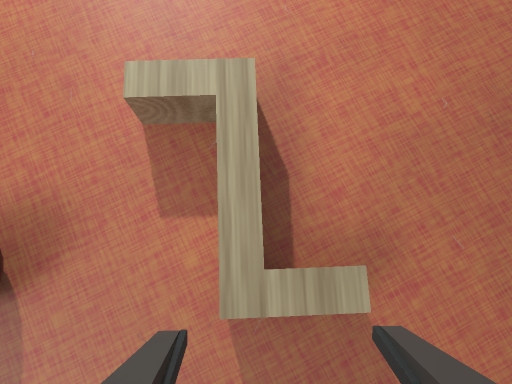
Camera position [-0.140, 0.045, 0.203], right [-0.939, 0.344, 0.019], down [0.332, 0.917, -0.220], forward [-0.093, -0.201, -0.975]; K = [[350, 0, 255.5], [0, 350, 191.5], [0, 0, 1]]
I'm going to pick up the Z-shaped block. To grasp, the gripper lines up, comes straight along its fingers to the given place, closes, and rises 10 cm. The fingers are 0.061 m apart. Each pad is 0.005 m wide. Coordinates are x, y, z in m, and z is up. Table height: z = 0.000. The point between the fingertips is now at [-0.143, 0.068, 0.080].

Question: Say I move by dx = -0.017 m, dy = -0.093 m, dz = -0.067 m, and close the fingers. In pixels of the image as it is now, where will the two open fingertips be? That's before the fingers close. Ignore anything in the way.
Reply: [185, 141] and [291, 140]

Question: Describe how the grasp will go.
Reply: It's held firmly, and lifts cleanly.

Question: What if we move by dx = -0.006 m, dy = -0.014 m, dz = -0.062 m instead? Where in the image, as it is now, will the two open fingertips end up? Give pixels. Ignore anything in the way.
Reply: [212, 281] and [330, 279]

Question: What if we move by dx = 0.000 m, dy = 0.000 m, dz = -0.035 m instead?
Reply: [201, 321] and [343, 318]
